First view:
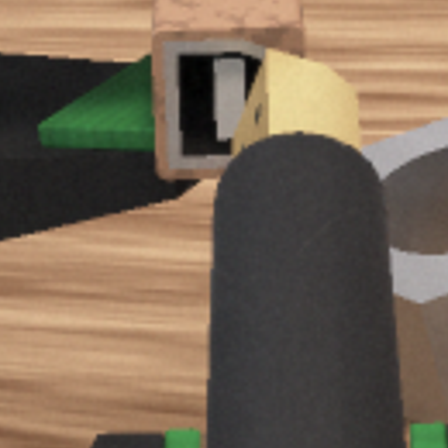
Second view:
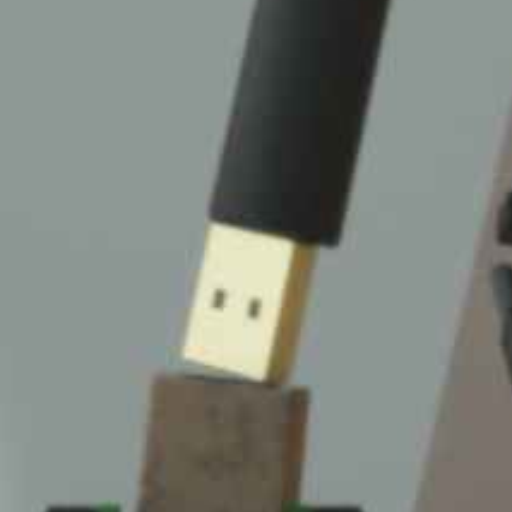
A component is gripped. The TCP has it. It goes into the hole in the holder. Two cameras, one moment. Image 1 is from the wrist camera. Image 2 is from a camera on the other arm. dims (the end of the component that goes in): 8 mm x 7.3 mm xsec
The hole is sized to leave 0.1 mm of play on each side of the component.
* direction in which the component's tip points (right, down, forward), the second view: [-0.22, 0.96, -0.17]
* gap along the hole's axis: 0.6 mm
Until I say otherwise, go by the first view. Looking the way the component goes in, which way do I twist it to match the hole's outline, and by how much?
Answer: Counterclockwise, 20°
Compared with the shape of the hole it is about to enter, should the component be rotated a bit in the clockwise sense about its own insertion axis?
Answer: No
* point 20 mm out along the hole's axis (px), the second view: (258, 142)
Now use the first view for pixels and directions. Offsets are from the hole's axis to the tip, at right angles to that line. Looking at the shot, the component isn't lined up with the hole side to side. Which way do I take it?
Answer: Left
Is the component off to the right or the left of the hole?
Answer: It's off to the right.
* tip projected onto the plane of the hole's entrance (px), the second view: (241, 380)
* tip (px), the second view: (242, 373)
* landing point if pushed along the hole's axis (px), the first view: (296, 101)
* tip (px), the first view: (297, 104)
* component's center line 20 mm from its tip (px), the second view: (292, 144)
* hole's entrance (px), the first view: (230, 103)
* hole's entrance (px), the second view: (233, 381)
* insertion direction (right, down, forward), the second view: [-0.11, 0.97, -0.21]
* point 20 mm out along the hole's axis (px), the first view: (232, 238)
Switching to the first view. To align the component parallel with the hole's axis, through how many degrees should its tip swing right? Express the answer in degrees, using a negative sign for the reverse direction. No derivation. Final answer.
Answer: -1
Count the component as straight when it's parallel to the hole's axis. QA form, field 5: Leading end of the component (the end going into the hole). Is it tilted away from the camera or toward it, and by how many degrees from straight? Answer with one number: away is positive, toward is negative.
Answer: -7°
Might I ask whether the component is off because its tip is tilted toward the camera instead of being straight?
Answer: Yes
